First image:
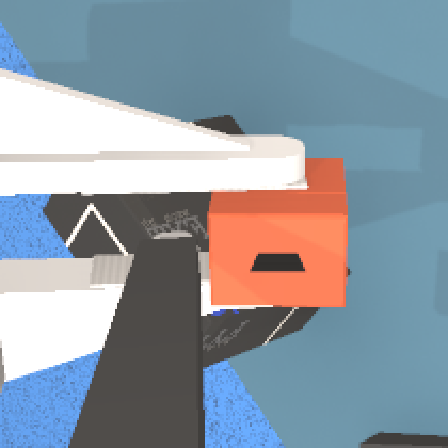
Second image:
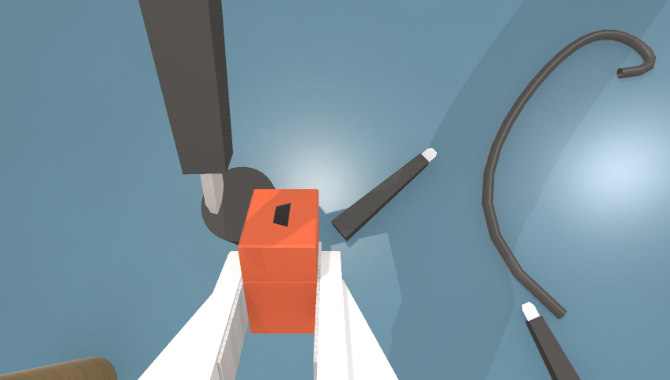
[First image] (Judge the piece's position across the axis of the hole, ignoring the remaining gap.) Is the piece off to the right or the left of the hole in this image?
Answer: The left

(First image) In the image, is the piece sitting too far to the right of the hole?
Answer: No

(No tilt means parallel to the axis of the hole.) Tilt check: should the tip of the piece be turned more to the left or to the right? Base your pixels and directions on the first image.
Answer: right

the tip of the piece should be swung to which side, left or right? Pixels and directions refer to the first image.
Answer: right

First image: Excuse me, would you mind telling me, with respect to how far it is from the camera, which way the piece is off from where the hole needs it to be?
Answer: Too near the camera

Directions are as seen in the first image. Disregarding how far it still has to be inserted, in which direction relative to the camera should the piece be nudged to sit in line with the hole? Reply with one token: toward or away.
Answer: away
